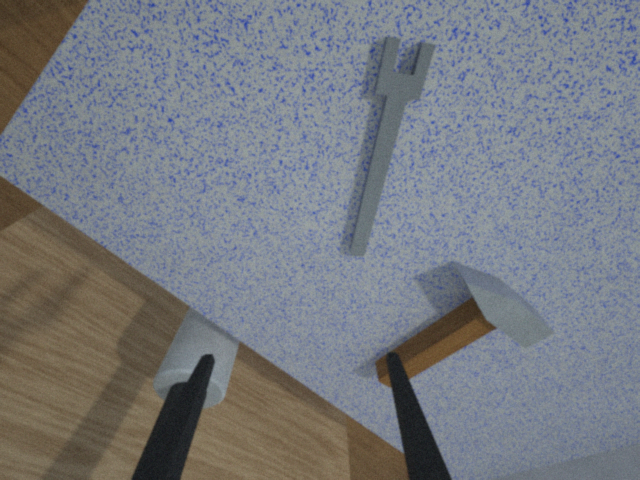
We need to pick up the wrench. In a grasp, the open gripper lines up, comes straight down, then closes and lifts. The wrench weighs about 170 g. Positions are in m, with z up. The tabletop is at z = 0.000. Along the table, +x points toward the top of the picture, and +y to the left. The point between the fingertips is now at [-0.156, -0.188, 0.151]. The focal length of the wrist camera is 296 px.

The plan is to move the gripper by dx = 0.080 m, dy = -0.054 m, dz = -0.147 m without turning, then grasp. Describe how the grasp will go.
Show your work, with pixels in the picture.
Open fingertips: [335, 93] and [440, 91]
Their height above the table: 0.004 m
Way in: clear.
The fingers overlap it by 0.004 m from their tips.
Width at the pads: 0.030 m
Once gripped, the pads press on it head-on.
Weight: about 170 g
Center of mass: [380, 158], 0.046 m horizontally from the middle of where it's gripped
The pads can hold that.
Answer: It's held firmly, and lifts cleanly.

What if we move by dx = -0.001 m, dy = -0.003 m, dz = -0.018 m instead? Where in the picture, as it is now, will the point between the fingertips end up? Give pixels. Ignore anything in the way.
[309, 324]

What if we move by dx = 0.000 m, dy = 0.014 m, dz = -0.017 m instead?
[271, 323]

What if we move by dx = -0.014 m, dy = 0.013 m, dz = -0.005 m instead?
[274, 366]

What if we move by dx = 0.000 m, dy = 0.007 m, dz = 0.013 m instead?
[279, 387]

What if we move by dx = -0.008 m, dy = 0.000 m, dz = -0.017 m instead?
[302, 334]

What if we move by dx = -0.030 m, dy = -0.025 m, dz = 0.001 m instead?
[356, 397]

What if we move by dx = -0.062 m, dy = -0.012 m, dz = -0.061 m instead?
[325, 334]
